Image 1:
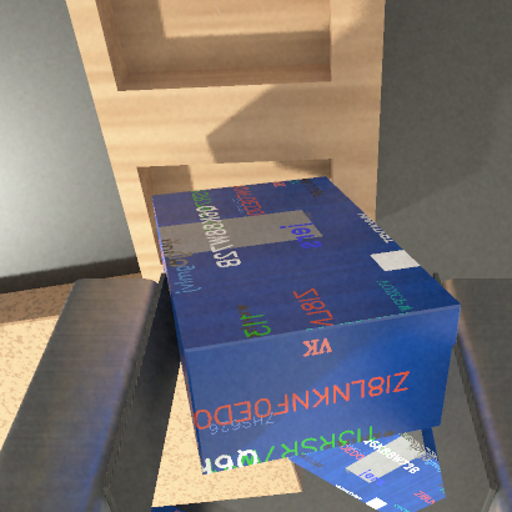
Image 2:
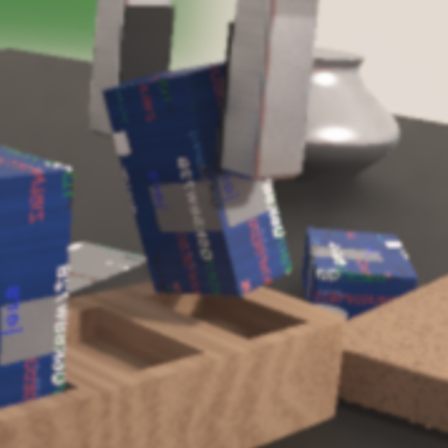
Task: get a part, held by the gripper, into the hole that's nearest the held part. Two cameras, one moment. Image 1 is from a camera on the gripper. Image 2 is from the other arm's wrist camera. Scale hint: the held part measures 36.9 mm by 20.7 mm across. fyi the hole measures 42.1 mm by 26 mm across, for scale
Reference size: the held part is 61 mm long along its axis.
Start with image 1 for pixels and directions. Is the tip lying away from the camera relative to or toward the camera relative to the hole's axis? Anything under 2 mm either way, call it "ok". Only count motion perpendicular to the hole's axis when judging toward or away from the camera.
ok

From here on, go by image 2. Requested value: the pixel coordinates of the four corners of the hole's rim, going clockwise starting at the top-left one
(142, 297), (204, 283), (310, 322), (248, 340)

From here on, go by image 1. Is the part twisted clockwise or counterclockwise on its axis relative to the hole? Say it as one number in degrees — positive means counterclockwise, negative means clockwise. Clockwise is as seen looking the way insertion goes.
-3

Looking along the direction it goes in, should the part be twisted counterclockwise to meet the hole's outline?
Yes.

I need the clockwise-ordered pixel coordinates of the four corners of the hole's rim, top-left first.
(136, 166), (332, 158), (333, 258), (160, 264)

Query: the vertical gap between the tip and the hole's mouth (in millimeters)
7.8 mm

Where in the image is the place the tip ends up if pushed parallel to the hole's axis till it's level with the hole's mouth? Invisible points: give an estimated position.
(246, 212)

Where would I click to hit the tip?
(244, 231)

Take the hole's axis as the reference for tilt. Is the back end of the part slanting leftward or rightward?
It slants rightward.

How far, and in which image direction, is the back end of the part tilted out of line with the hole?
13° to the right

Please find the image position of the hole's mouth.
(240, 215)

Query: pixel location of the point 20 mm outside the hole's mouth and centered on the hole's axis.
(233, 267)

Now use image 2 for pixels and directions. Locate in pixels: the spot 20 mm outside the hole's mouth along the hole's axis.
(231, 242)

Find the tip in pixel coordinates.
(222, 282)

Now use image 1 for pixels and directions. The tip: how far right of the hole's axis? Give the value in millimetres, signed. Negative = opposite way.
1.3

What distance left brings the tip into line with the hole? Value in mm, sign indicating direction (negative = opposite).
1.3

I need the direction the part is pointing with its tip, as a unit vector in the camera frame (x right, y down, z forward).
[-0.26, -0.50, 0.83]

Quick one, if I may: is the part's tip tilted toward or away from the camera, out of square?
Away

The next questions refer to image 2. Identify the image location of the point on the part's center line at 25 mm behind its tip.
(200, 198)

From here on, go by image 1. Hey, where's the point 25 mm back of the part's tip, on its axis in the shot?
(270, 279)

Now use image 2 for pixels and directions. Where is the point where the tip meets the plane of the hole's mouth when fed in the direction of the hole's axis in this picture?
(219, 308)

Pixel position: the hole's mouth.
(225, 309)

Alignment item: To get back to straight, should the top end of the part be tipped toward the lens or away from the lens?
The top end should be tipped 3° toward the lens.

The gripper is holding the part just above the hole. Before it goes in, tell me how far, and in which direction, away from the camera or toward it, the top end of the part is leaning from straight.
3 degrees, away from the camera

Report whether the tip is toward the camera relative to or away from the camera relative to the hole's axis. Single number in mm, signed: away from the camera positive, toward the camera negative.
0.5

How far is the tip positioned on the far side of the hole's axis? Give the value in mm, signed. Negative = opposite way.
0.5
